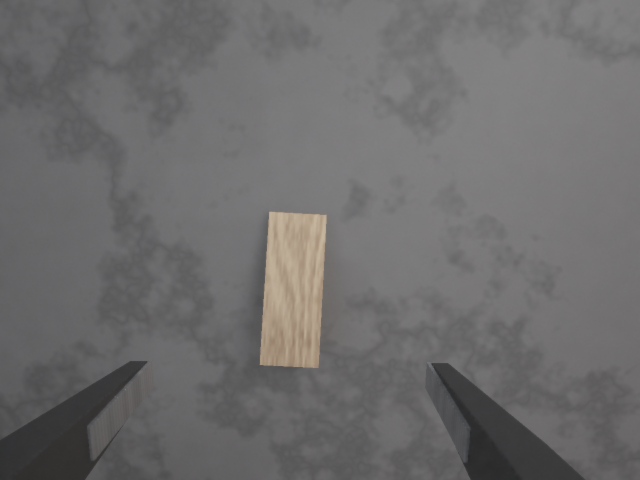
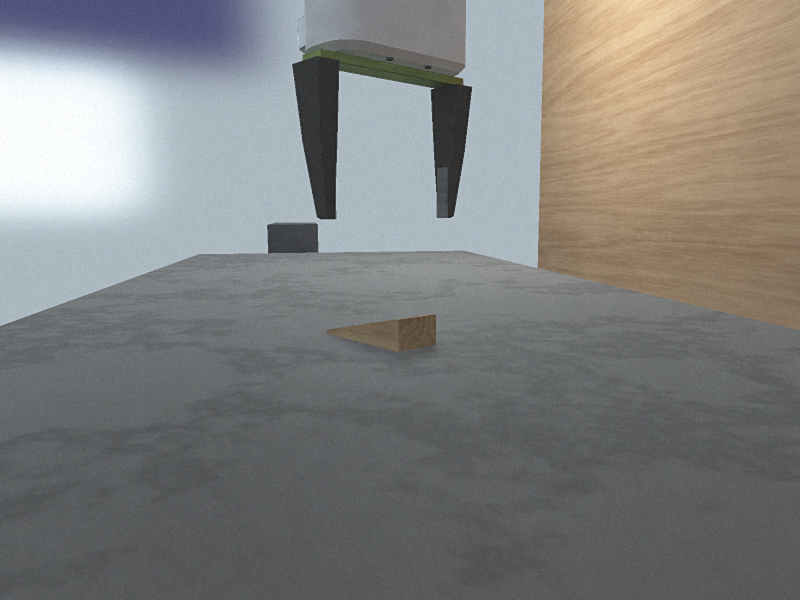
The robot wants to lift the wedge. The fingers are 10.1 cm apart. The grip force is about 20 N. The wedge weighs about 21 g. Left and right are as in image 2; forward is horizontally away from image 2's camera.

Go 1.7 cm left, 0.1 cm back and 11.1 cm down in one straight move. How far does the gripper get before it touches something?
About 8.8 cm
